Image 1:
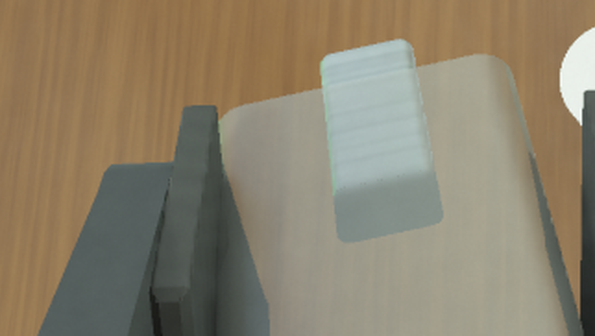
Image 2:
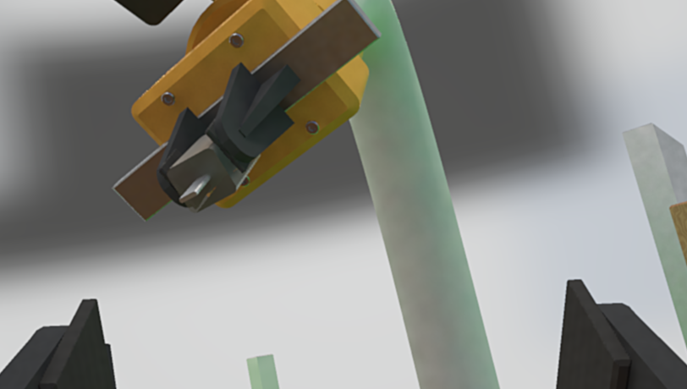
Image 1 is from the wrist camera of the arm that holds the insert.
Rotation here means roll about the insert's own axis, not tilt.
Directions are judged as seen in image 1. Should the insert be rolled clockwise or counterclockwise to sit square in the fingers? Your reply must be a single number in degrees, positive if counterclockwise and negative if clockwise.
-9

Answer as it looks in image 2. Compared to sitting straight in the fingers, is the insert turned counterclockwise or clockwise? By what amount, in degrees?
9° clockwise

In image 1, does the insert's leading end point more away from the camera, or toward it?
Away
